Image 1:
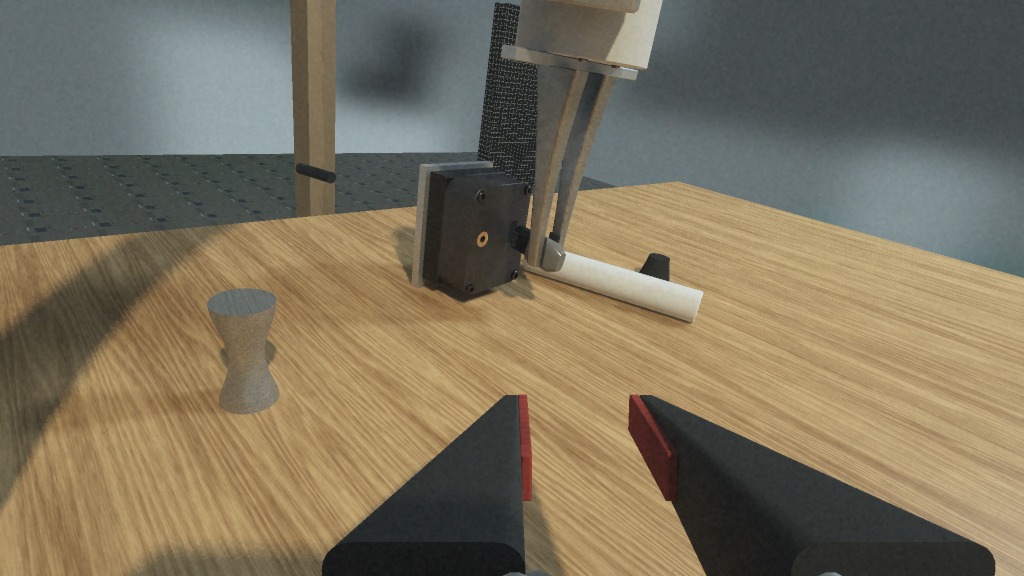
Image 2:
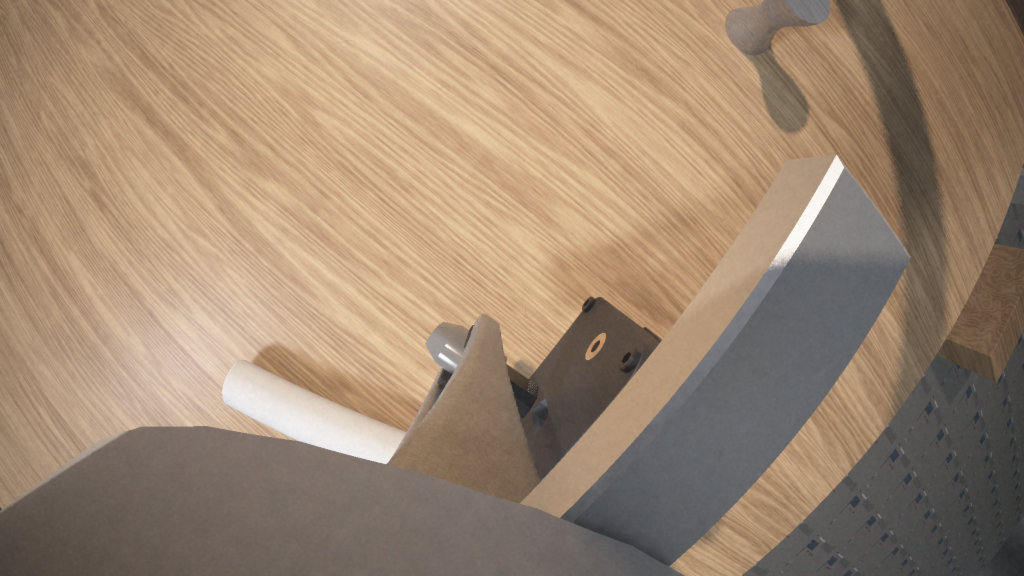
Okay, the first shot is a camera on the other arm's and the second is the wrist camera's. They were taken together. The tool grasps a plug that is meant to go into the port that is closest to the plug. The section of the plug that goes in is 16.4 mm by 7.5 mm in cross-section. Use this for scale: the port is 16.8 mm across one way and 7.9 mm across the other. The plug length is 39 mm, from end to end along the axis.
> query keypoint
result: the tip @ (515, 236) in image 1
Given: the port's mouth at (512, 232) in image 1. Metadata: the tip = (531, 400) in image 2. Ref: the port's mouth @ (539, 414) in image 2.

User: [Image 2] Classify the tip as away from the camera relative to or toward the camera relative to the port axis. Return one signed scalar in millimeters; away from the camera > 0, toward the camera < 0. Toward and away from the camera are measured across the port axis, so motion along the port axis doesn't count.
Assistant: 0
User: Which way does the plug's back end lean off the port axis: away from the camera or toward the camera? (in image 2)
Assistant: Away
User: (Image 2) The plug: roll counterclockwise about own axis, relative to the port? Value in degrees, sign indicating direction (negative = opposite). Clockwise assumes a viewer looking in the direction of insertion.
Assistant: 0.0
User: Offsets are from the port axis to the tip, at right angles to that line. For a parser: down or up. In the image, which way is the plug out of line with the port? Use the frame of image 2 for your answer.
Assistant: up
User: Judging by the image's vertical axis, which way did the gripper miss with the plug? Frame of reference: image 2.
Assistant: Up
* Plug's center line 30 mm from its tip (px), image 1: (550, 256)
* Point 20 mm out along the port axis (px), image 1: (535, 242)
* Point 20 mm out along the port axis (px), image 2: (489, 382)
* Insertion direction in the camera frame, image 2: [0.81, 0.58, 0.11]
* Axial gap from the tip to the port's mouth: 5 mm
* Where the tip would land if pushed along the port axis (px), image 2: (543, 408)
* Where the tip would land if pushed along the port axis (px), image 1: (509, 234)
